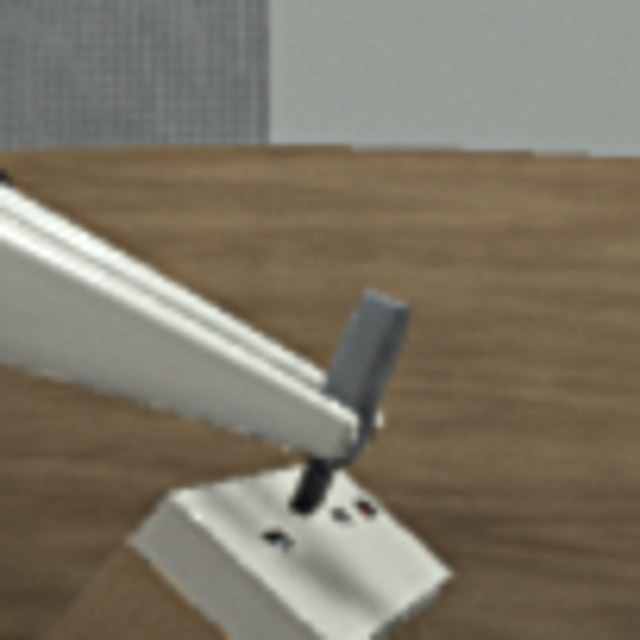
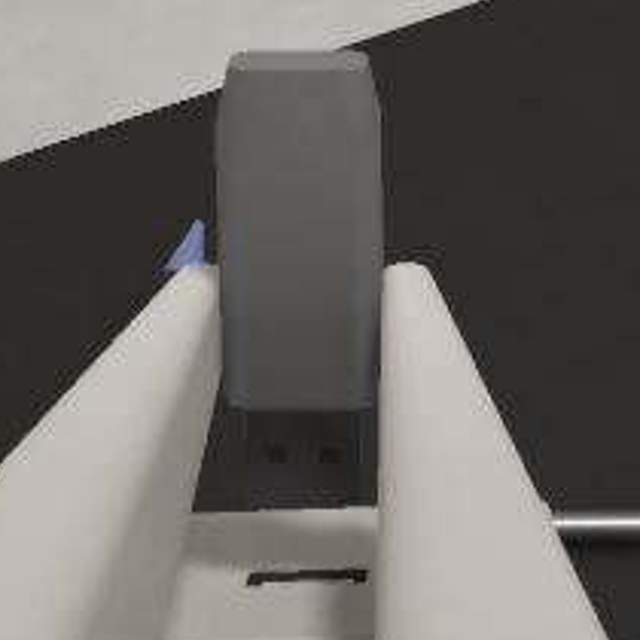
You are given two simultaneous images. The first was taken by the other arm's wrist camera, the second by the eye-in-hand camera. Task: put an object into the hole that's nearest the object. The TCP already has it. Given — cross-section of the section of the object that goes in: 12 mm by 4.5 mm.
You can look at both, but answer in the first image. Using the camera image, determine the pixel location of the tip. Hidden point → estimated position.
x=304, y=509

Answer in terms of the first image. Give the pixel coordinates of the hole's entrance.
x=278, y=539

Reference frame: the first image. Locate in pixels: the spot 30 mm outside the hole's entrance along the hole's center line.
x=370, y=431

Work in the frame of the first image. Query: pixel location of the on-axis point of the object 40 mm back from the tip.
x=377, y=330

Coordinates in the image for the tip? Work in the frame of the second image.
x=305, y=494

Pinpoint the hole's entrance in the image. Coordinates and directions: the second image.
x=307, y=577

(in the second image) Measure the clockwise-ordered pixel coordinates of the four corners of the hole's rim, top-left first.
x=249, y=572, x=368, y=568, x=366, y=583, x=243, y=587

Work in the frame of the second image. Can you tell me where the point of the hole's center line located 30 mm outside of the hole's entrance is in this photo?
x=296, y=285

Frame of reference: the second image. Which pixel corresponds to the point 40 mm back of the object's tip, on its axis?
x=299, y=125

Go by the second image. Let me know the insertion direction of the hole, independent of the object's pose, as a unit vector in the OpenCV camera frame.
[0.04, 1.00, -0.07]

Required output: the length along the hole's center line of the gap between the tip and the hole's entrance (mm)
8 mm

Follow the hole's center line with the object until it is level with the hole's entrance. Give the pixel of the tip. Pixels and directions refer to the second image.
x=308, y=577

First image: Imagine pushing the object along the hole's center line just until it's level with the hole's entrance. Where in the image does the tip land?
x=278, y=539

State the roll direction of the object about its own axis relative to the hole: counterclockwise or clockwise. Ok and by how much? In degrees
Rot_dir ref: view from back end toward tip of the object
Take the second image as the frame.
counterclockwise, 1.4°

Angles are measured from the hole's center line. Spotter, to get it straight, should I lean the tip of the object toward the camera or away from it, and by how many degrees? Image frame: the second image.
Toward the camera, 17.6°

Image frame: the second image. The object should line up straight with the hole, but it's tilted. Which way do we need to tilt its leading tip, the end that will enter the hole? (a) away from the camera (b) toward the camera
b
